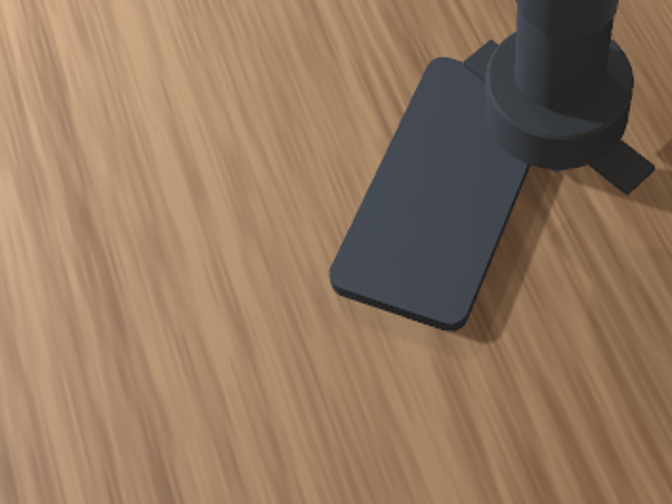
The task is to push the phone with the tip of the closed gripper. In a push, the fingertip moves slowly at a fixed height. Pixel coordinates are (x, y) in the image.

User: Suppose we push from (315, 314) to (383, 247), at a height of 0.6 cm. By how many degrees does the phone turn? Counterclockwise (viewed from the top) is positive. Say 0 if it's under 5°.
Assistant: 0
